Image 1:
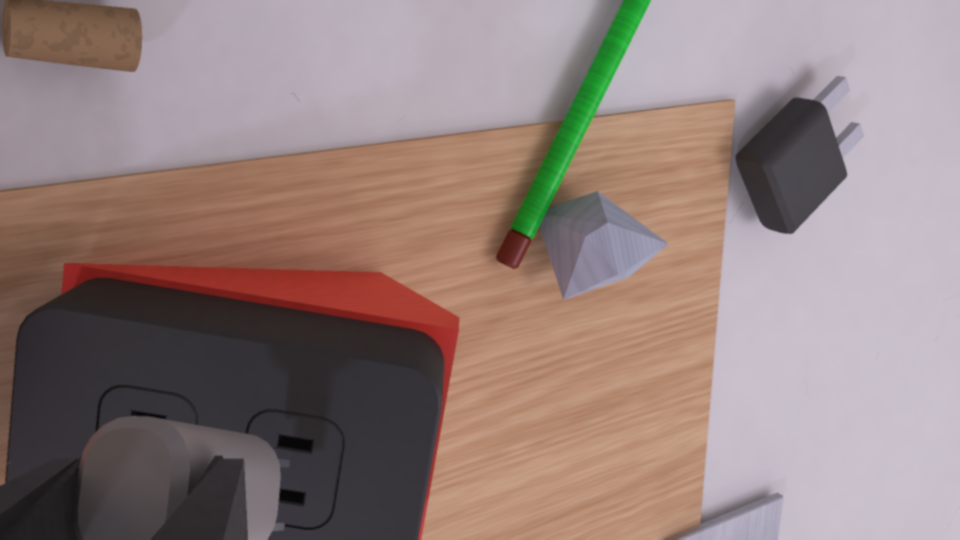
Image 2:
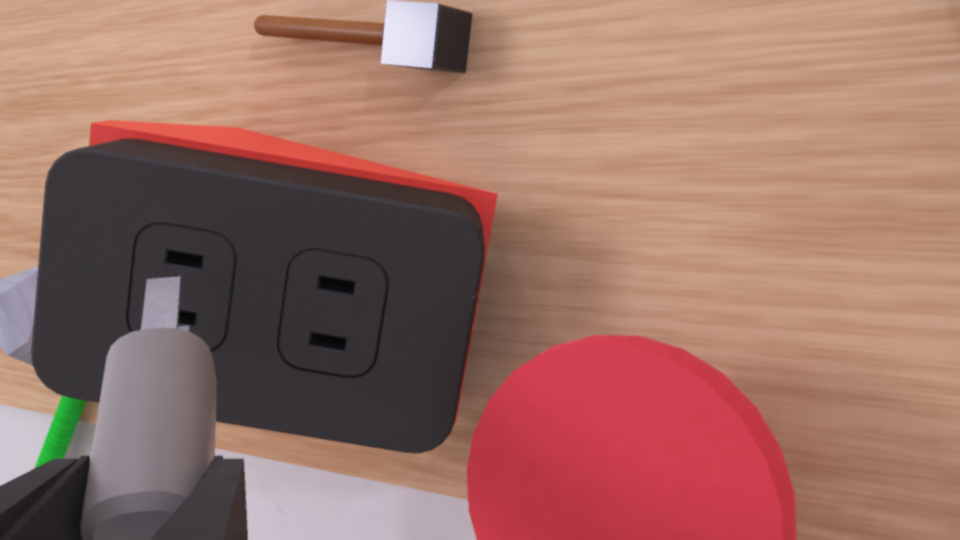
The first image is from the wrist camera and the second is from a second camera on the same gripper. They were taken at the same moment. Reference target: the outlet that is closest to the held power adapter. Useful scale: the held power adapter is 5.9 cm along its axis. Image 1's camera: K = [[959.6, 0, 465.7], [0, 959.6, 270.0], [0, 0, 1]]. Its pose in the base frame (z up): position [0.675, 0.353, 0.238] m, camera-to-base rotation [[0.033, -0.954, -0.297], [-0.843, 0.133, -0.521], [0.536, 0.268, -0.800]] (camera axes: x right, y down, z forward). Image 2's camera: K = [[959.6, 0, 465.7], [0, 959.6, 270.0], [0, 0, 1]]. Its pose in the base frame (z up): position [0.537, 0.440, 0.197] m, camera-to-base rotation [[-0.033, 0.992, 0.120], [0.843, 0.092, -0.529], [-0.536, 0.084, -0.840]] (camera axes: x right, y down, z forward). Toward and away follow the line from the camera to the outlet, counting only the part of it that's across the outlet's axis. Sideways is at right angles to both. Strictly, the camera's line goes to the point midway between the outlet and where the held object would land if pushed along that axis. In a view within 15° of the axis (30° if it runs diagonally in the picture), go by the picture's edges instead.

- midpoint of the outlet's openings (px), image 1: [290, 470]
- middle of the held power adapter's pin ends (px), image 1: [273, 494]
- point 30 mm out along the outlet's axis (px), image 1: [262, 535]
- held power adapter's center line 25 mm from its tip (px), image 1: [222, 493]
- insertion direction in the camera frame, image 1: [0.00, -0.21, 0.98]
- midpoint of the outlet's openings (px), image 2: [181, 288]
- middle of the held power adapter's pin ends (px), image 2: [169, 304]
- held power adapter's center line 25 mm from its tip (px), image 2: [161, 392]
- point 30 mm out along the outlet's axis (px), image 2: [133, 326]
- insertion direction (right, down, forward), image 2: [0.00, -0.21, 0.98]
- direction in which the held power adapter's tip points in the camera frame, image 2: [-0.19, -0.60, 0.78]
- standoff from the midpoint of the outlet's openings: 12.7 mm
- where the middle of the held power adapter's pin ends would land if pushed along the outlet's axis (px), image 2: [187, 290]
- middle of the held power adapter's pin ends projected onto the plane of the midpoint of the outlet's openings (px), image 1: [284, 469]
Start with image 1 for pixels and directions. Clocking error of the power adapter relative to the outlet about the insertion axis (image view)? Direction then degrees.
CCW 9.9 deg
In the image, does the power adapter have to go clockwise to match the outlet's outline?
Yes.
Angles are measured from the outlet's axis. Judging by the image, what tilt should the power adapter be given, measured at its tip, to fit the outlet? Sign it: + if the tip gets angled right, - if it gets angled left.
-20.2°
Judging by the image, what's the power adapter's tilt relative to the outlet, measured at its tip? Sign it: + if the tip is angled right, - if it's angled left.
20.2°
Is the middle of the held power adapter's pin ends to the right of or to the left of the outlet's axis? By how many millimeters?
left, 1.3 mm
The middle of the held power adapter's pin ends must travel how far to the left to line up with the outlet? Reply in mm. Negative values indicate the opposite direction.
-1.3
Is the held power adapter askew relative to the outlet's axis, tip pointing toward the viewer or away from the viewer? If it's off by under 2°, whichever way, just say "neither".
away
